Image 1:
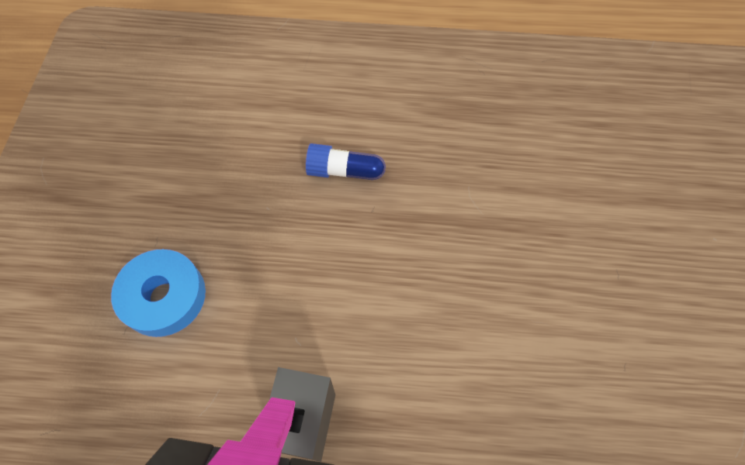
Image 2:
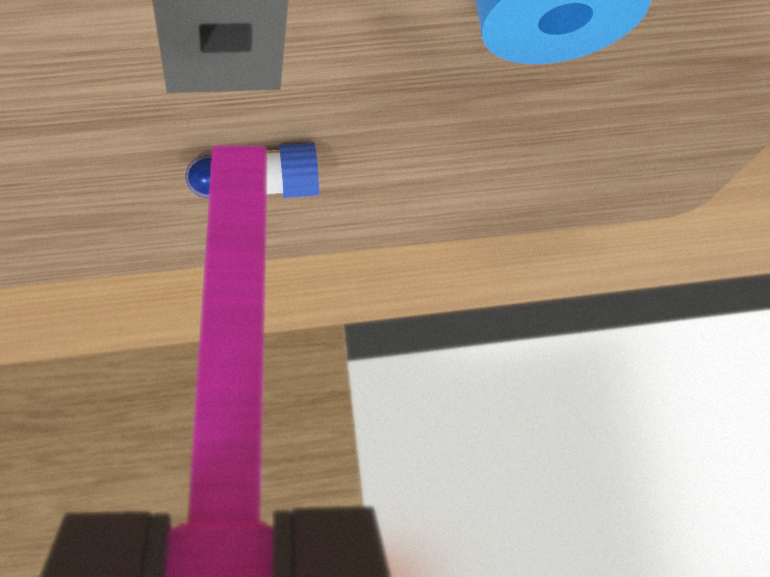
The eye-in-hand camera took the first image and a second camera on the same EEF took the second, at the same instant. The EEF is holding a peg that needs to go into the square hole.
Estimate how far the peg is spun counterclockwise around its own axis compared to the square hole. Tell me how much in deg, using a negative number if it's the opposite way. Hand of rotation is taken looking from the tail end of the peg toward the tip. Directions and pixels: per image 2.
2

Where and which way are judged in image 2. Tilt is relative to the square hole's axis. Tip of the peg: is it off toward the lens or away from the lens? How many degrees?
Away from the lens, 17°

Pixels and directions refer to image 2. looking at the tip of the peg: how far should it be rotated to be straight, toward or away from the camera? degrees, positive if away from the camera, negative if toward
-17°

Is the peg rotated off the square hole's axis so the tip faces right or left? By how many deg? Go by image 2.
Right, 5°

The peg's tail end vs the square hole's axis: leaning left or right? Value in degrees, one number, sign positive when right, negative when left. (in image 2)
-5

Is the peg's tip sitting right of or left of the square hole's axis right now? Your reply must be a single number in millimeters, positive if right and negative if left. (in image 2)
1
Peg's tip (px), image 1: (280, 411)
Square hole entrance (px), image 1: (291, 419)
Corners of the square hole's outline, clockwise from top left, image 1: (282, 405), (305, 409), (299, 433), (276, 428)
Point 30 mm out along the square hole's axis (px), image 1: (278, 408)
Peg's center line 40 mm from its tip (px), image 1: (261, 449)
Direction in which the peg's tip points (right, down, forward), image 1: [-0.06, 0.13, 0.99]
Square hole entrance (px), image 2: (225, 38)
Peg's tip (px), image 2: (240, 163)
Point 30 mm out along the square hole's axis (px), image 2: (241, 221)
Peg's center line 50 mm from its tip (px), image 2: (226, 492)
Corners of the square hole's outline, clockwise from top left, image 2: (198, 23), (252, 22), (251, 51), (200, 53)
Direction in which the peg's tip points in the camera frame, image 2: [-0.06, -0.83, 0.55]
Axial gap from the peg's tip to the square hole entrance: 21 mm
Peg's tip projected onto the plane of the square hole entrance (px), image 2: (229, 38)
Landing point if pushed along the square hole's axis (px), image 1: (289, 418)

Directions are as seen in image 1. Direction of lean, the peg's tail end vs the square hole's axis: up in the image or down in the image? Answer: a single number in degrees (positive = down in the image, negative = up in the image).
18

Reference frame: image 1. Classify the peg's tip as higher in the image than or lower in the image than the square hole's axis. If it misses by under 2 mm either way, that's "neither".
neither
